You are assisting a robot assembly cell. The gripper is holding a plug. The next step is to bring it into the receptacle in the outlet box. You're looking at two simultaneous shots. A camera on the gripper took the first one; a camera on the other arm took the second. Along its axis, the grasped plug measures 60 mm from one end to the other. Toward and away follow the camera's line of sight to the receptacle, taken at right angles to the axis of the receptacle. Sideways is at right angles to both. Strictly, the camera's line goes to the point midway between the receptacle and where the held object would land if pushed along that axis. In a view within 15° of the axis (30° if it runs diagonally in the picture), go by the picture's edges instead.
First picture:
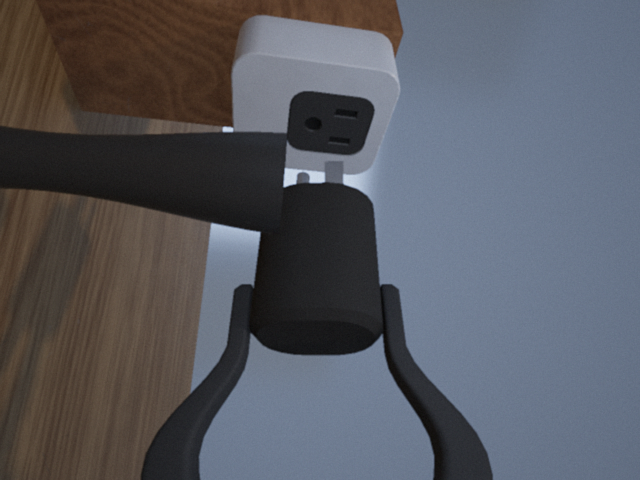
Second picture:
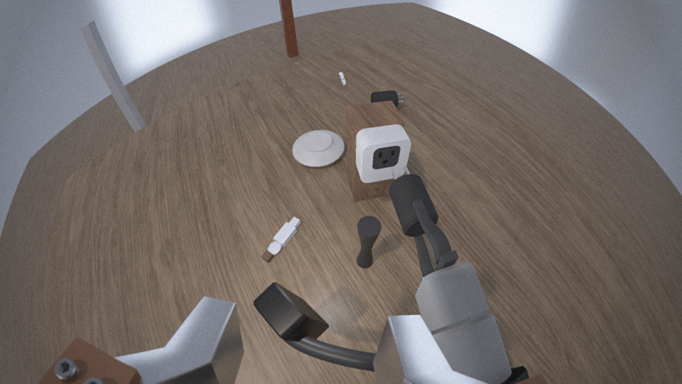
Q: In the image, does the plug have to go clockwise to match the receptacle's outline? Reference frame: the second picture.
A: Yes.
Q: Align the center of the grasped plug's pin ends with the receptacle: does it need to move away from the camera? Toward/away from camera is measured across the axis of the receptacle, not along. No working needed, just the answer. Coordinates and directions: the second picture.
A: No
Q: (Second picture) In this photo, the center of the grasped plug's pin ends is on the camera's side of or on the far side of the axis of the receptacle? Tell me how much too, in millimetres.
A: Far side, 4.9 mm
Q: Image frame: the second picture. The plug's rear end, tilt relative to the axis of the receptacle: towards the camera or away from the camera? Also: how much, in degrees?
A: Away, 1°
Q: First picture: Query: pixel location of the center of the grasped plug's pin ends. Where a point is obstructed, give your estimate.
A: (319, 175)
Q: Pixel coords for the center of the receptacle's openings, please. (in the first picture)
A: (328, 126)
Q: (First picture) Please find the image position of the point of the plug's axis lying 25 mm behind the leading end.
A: (318, 232)
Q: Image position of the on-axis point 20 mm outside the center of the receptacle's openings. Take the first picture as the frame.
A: (329, 165)
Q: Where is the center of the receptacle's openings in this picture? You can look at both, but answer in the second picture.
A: (386, 157)
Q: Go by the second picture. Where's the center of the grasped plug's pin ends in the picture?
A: (398, 172)
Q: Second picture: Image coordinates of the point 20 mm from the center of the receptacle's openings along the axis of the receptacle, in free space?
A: (393, 173)
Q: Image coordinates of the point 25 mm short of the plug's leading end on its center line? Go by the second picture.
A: (407, 193)
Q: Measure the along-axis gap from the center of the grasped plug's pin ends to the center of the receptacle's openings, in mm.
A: 18.3 mm
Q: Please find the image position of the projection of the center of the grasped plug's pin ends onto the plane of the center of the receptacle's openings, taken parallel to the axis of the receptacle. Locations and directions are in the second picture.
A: (392, 158)
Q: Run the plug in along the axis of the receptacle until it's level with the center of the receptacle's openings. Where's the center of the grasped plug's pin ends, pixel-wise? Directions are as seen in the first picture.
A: (319, 139)
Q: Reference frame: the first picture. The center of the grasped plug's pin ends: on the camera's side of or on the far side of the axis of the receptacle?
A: Far side
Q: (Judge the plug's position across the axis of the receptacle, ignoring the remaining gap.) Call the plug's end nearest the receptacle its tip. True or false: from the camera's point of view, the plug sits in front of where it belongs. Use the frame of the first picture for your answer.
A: False
